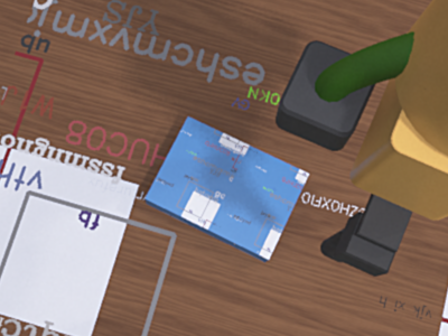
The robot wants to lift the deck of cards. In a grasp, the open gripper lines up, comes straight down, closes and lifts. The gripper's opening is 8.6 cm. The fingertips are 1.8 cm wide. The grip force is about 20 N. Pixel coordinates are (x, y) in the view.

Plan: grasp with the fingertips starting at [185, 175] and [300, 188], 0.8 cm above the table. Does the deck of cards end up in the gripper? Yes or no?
No
